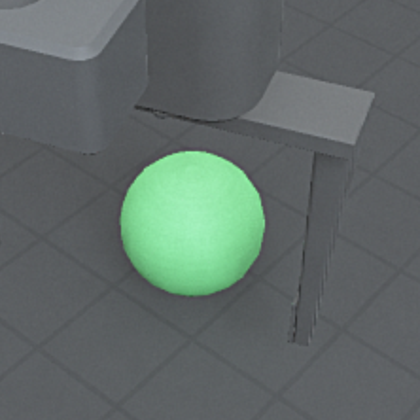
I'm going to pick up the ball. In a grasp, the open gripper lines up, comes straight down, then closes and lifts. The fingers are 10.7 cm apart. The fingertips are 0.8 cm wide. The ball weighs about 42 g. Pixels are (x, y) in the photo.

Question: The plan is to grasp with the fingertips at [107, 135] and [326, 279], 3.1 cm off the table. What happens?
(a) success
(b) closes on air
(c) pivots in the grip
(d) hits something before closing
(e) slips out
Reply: a
